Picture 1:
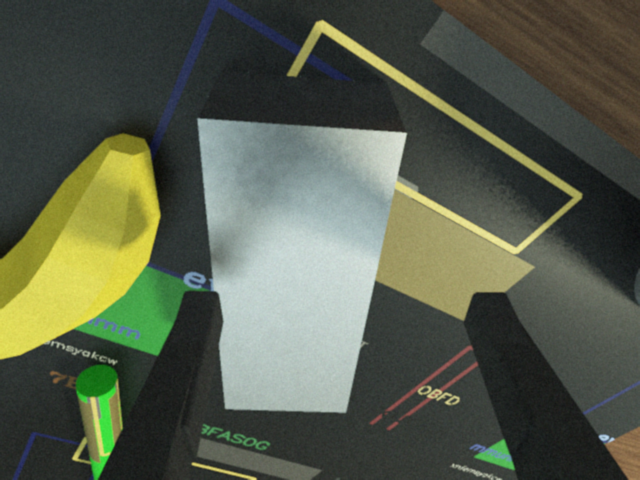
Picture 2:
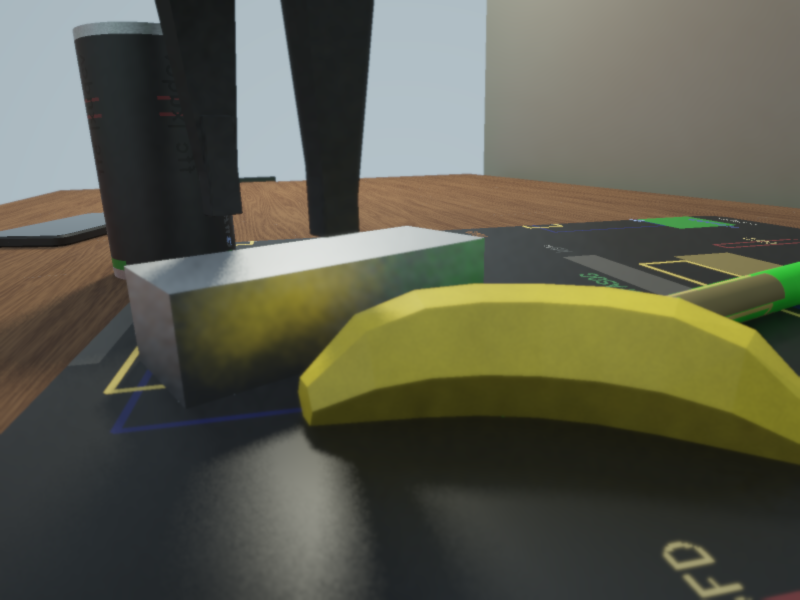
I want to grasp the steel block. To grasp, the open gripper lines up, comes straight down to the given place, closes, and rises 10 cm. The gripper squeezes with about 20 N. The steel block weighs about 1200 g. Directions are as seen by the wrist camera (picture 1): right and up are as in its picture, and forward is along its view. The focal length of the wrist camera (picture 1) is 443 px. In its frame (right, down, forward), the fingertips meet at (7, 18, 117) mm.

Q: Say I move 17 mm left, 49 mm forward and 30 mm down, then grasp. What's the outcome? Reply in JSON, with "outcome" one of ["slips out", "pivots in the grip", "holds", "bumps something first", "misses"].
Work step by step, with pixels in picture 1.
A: Open fingertips: (206, 368) and (380, 368)
Their height above the table: 21 mm
Way in: clear.
The fingers overlap it by 10 mm from their tips.
Width at the pads: 45 mm
Once gripped, the pads press on it head-on.
Weight: about 1200 g
Center of mass: (294, 270), 45 mm horizontally from the middle of where it's gripped
That's more twist than the pads can resist.
Answer: {"outcome": "pivots in the grip"}

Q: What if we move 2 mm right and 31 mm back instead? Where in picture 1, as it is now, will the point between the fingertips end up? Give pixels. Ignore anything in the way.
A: (363, 331)

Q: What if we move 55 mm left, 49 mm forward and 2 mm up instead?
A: (191, 282)

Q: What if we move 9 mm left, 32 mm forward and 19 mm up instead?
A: (314, 237)

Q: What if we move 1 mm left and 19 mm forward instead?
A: (337, 297)

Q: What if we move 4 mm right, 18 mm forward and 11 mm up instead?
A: (354, 261)
